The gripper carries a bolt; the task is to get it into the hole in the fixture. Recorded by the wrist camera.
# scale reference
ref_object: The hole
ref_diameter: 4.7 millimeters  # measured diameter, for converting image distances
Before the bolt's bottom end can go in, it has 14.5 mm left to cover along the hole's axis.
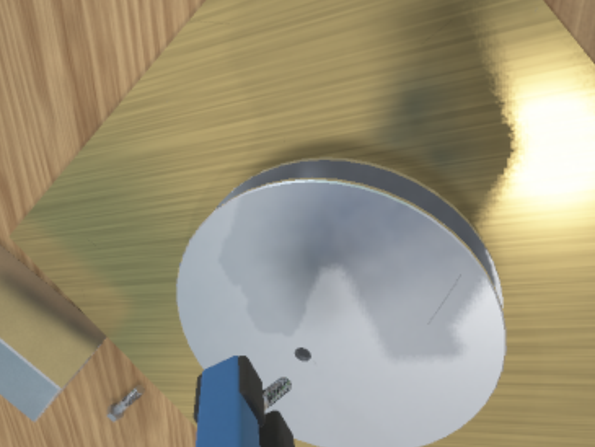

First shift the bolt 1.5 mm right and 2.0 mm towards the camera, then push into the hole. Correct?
Not yet. That move goes the wrong way. Tilt the bolt's back end 18° right and 12° away from the camera, pivoting on its tip. Move the bolt 1.5 mm right and 2.0 mm away from the camera. Then slide it straight in.
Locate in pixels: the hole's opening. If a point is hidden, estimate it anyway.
(302, 354)
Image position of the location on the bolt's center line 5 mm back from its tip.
(275, 391)
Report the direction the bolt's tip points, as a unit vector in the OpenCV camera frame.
[0.57, -0.14, 0.81]
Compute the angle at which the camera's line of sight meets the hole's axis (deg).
42°
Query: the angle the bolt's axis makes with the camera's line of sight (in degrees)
38°
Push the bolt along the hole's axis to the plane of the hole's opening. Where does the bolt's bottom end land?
(299, 347)
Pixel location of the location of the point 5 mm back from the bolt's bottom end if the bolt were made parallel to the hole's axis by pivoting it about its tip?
(279, 397)
